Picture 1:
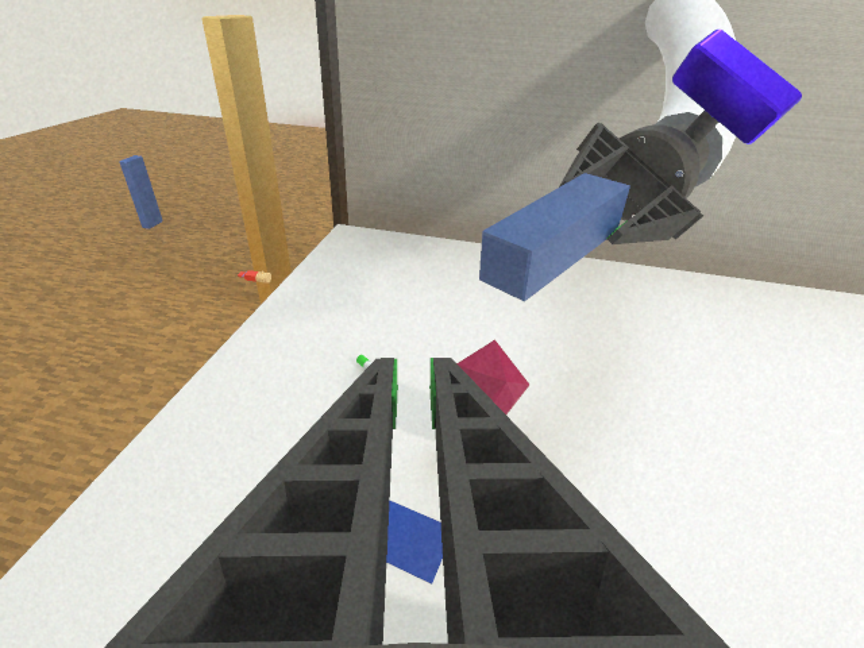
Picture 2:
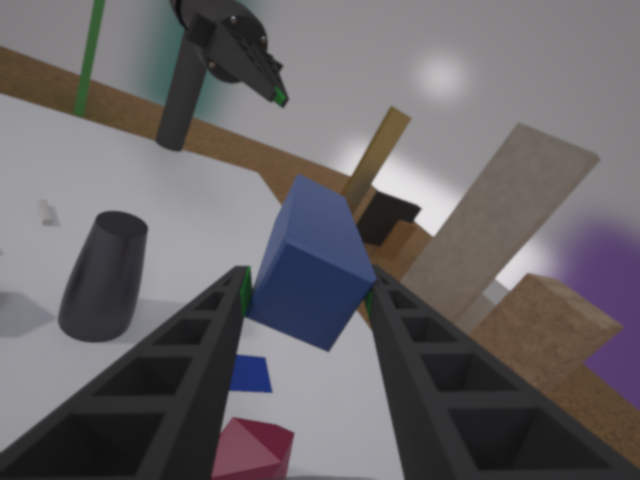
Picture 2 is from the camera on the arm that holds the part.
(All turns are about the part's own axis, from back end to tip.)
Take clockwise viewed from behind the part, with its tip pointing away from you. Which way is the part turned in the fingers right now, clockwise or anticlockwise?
clockwise

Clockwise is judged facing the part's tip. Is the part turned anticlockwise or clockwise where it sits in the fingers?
anticlockwise

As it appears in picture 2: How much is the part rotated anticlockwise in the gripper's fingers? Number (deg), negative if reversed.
-27
